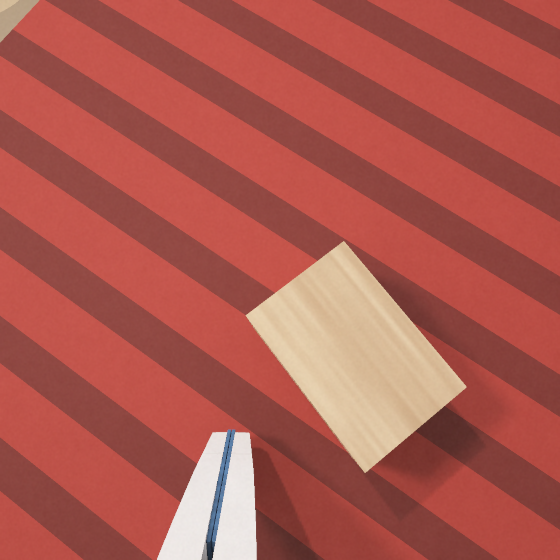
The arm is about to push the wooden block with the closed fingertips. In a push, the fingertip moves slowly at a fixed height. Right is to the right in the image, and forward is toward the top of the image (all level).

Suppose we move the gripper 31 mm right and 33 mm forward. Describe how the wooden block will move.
It slides, and turns clockwise by about 25° (seen from above).

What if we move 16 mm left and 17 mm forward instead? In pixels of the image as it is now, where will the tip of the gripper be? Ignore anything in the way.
(183, 389)

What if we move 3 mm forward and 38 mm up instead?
(213, 454)
